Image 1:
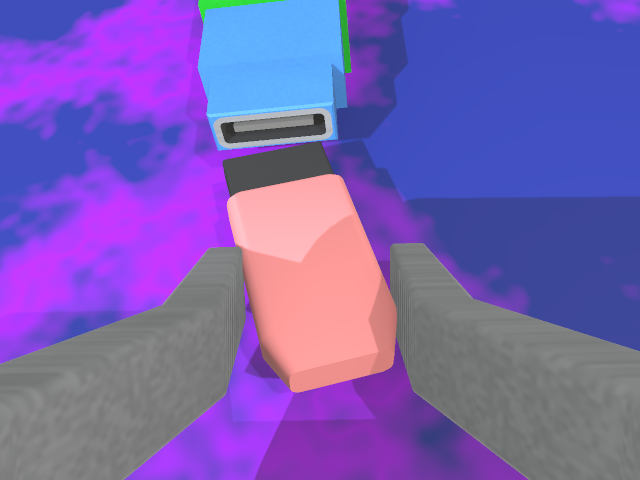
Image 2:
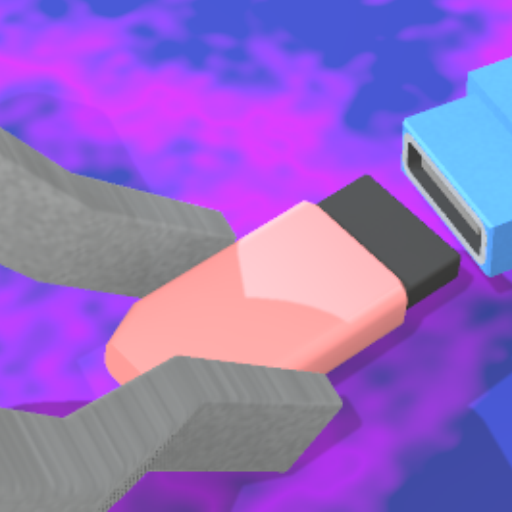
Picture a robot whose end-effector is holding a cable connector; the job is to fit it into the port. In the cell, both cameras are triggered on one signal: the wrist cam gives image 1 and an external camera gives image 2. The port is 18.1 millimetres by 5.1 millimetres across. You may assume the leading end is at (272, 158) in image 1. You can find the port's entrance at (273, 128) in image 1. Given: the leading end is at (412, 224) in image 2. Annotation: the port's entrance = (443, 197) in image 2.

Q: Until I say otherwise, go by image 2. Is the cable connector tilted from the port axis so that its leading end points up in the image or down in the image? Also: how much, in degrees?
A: 10° up

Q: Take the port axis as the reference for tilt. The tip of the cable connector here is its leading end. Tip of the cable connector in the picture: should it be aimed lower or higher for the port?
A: lower

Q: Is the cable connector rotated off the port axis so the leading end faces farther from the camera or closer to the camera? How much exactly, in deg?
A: 10° farther

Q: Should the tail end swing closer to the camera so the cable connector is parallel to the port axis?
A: No

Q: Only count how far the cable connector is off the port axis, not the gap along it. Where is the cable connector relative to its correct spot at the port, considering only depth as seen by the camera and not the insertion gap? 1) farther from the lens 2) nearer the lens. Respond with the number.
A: 1

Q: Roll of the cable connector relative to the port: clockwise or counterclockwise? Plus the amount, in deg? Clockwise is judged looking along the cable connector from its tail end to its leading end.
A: 6° clockwise

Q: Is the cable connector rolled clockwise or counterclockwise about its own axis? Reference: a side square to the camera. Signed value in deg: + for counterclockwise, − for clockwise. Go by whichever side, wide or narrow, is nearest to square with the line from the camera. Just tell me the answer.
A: 30

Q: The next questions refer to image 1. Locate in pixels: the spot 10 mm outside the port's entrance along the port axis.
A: (272, 170)

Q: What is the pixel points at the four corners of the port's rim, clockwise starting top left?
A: (219, 123), (323, 112), (326, 134), (225, 143)

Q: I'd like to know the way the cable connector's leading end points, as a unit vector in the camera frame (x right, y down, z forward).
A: [-0.25, -0.73, 0.63]

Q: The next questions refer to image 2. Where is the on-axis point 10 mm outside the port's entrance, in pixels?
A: (373, 224)

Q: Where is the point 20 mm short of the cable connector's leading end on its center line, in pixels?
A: (292, 299)

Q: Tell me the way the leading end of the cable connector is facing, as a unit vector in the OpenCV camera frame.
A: [0.76, -0.42, 0.50]

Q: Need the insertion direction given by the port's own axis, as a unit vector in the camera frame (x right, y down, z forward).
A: [0.89, -0.30, 0.33]

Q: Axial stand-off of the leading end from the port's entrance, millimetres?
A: 4.1 mm

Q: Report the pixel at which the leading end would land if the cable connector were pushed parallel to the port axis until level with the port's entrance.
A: (440, 213)

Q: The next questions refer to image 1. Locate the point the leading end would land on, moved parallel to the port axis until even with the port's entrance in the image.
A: (273, 142)
